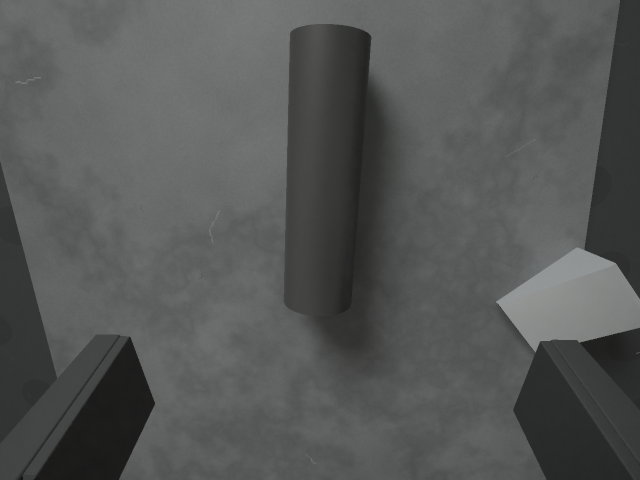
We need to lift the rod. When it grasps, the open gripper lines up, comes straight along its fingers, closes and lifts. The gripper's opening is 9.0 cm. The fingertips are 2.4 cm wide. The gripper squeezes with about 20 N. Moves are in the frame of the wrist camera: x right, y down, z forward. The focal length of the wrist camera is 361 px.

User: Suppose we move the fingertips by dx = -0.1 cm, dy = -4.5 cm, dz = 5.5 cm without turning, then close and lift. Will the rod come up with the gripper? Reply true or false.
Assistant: true
